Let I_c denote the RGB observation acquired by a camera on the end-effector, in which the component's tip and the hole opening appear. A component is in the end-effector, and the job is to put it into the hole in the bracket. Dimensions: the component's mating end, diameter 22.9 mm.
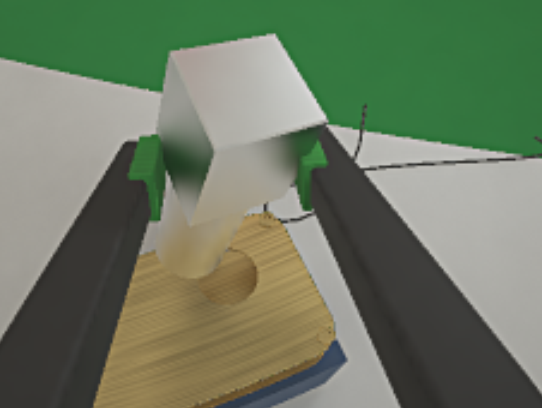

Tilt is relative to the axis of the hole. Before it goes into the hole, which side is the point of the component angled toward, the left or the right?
It's angled toward the left.
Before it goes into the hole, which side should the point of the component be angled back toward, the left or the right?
It should be angled back toward the right.
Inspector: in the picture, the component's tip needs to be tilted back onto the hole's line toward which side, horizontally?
Right
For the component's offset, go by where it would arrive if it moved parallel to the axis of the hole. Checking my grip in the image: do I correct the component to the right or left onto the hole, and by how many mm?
Right, 11.0 mm
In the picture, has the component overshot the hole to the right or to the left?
It has overshot to the left.
